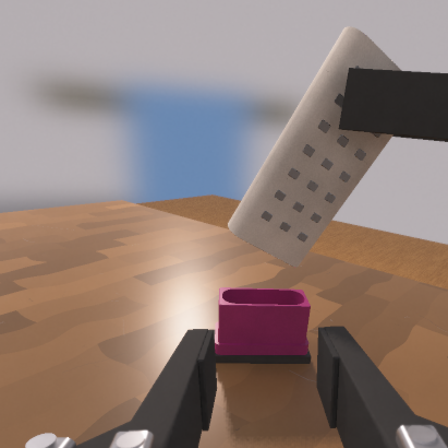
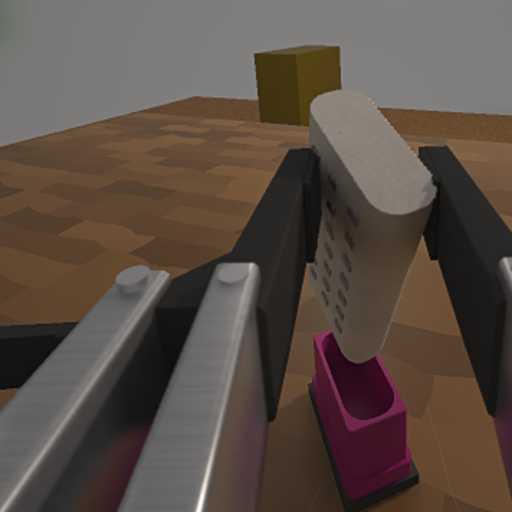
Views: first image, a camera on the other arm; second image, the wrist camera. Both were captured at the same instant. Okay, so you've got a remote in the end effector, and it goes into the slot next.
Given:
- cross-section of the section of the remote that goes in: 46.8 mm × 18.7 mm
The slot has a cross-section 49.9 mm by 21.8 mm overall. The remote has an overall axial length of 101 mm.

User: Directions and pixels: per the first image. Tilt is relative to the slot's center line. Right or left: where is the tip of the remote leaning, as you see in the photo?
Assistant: left
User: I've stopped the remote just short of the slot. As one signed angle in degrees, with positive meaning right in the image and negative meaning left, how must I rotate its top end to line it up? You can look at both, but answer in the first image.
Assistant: -28.7°
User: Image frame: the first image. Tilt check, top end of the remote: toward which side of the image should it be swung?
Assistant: Left
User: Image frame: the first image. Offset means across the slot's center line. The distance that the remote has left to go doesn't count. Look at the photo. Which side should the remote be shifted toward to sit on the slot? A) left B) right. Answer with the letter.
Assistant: B
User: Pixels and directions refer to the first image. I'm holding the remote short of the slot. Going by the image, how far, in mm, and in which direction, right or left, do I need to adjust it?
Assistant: 2 mm, right
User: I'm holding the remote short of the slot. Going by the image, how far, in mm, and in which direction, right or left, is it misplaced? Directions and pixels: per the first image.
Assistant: 2 mm, left
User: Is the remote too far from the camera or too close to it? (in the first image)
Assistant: Too close to the camera, by 3 mm.
